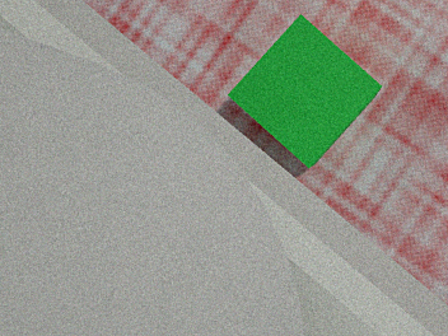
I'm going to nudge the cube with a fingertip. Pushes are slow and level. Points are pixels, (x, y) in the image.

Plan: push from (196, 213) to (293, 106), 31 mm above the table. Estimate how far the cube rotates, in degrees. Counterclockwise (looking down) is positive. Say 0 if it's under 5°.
0
